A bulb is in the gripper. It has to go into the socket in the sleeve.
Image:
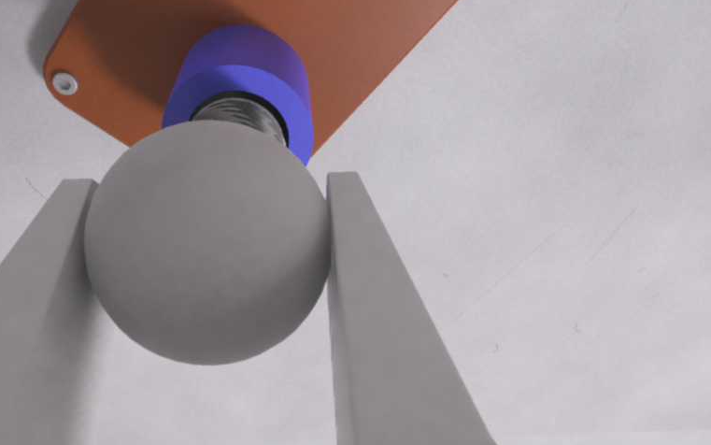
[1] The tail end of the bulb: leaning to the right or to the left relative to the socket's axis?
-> Left
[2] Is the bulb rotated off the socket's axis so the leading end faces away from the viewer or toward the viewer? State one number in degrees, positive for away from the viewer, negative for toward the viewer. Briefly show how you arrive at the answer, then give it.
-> If it were straight, the bulb would be seen about 27° from end-on
It's seen about 19° from end-on
Its tail end leans 27 - 19 = 8° toward the viewer, so its leading end points away from the viewer
Final answer: 8
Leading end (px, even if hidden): [236, 144]
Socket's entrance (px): [238, 139]
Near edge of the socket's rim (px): [244, 91]
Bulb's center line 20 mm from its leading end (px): [225, 191]
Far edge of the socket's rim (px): [232, 183]
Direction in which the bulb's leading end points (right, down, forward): [-0.03, -0.48, 0.88]
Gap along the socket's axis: 2.1 mm
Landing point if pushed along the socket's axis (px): [237, 138]
